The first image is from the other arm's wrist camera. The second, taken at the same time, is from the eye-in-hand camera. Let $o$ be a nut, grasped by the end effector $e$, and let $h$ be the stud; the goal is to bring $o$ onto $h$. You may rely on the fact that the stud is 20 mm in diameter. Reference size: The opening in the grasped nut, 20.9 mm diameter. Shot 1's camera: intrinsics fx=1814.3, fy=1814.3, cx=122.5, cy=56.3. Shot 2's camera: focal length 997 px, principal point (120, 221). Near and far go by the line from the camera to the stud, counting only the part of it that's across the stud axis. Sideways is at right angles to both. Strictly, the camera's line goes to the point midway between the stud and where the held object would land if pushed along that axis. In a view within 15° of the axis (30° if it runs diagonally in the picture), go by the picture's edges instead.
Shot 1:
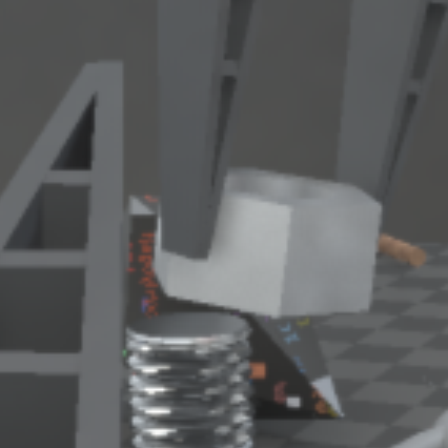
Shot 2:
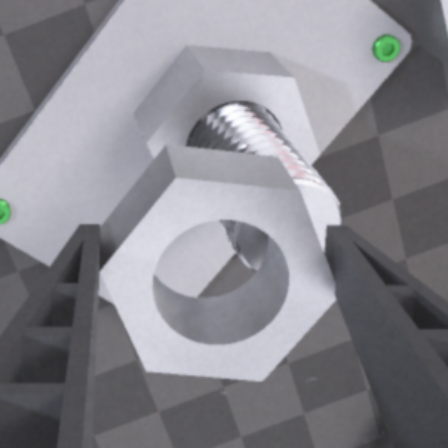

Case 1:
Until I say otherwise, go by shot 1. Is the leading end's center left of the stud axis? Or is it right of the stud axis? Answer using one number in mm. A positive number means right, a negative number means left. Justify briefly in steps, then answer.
Leading end at (258, 291), stud at (187, 325)
Gap along the axis ≈ 2.7 mm
Pushed straight on, it lands at (258, 307)
Its miss has a component of 71.8 px right
Scale that way ≈ 6.36 px/mm
Offset = 71.8 / 6.36 = 11.3 mm
Final answer: +11.3
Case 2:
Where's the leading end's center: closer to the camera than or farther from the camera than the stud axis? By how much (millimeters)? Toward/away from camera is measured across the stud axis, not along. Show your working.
Shot 1: leading end at (258, 291), stud at (187, 325)
Shot 2: leading end at (206, 241), stud at (289, 231)
Let g be the gap along the axis, d the offset away from shot 1's camera, and s the offset to the right in shot 1
s ≈ 11.3 mm
In shot 1 it looks 4.9 mm out along the axis: 0.97 g + 0.23 d = 4.9
In shot 2 it looks -12.4 mm across the axis (right is positive): -0.98 d - 0.19 s = -12.4
Solving: g = 2.6 mm, d = 10.5 mm
Final answer: 10.5 mm farther
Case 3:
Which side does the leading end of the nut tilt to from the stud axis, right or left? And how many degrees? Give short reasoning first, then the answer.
Leading end at (258, 291)
10 mm back along its center line: (265, 229)
If it were straight, that would be at (255, 229)
The difference has a component of 9.6 px right
At about 6.28 px/mm, that's 9.6 / 6.28 = 1.5 mm
Its tail end leans asin(1.5 / 10) = 9° that way, so its leading end points left
Final answer: 9 degrees left
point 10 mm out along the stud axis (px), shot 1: (184, 261)
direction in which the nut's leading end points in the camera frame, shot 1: [-0.11, 0.99, 0.08]
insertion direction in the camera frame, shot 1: [0.05, 1.00, 0.08]
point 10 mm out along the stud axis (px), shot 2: (308, 259)
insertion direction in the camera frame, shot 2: [-0.16, -0.45, 0.88]
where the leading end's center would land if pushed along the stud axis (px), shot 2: (202, 233)
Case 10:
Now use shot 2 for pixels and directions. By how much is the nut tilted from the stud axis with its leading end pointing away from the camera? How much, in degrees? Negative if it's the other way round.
+8
